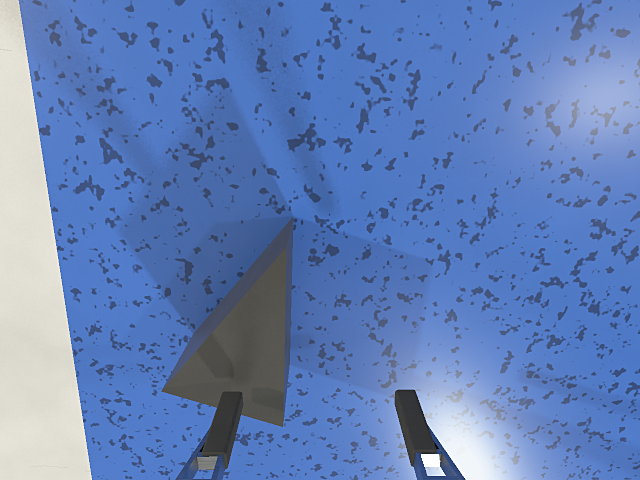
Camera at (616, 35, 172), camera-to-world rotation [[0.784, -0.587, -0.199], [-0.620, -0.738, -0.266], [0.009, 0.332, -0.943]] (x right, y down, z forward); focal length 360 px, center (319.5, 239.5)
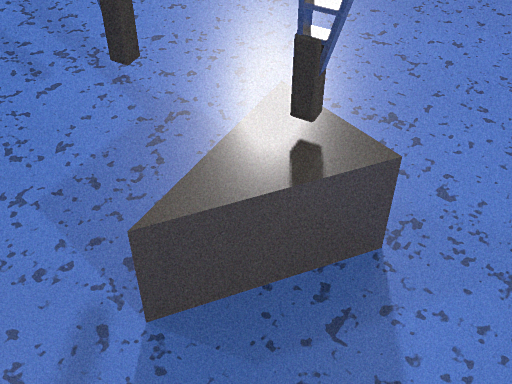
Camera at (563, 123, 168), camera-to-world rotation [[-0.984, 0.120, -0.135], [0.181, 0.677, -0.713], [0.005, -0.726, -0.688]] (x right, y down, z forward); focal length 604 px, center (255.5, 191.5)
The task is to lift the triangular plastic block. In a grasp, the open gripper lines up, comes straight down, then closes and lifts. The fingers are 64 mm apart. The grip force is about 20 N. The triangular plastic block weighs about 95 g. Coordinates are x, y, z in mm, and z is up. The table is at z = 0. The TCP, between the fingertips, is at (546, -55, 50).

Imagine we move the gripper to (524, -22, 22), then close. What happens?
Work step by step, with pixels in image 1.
Open fingertips: (175, 336) and (307, 334)
Their height above the table: 22 mm
Way in: clear.
The fingers overlap it by 22 mm from their tips.
Width at the pads: 45 mm
Once gripped, the pads press on it about 20° from head-on.
Weight: about 95 g
Center of mass: (250, 332), 5 mm horizontally from the middle of where it's gripped
The pads can hold that.
Answer: It's held firmly, and lifts cleanly.
